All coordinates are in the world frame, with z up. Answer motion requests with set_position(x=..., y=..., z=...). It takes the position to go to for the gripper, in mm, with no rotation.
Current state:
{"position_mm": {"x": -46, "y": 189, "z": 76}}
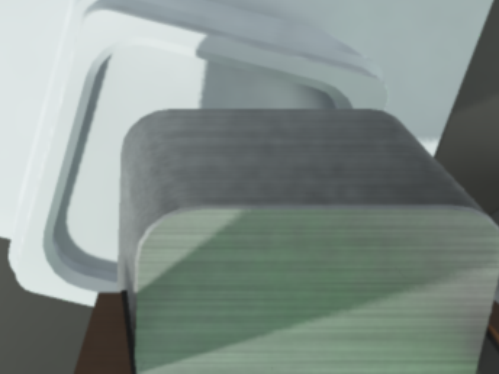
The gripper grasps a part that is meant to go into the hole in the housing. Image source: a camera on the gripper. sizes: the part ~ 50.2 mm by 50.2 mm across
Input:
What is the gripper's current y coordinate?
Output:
189
